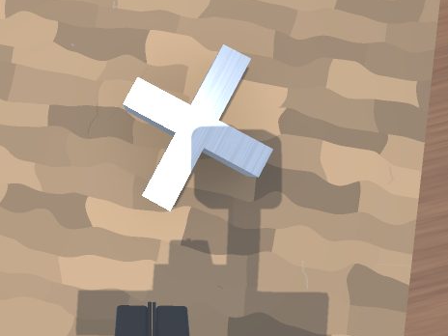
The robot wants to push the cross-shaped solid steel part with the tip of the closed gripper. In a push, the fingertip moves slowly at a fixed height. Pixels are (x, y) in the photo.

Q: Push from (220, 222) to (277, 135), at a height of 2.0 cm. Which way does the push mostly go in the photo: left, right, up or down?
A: up

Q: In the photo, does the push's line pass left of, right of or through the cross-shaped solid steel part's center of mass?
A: Right of it

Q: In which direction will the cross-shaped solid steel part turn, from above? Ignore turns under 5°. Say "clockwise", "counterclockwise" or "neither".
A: counterclockwise
